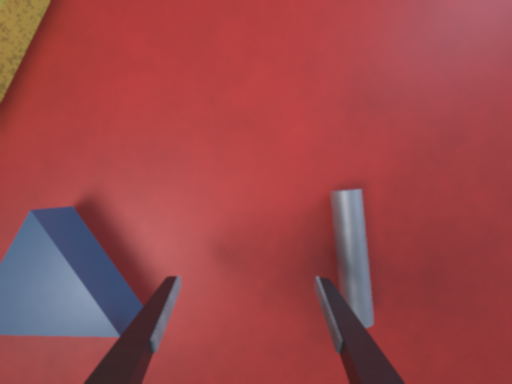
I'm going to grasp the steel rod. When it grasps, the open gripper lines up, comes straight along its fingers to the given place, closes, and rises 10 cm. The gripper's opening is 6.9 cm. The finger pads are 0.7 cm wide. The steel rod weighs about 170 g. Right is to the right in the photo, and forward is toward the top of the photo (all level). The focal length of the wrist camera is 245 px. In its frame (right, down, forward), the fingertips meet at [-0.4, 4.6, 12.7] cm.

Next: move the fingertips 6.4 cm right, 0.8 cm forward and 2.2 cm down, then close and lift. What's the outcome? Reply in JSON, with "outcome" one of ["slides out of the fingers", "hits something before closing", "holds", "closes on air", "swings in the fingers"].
{"outcome": "holds"}

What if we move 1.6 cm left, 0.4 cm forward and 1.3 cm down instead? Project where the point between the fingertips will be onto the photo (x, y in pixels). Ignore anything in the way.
[220, 266]

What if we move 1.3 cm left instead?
[223, 281]
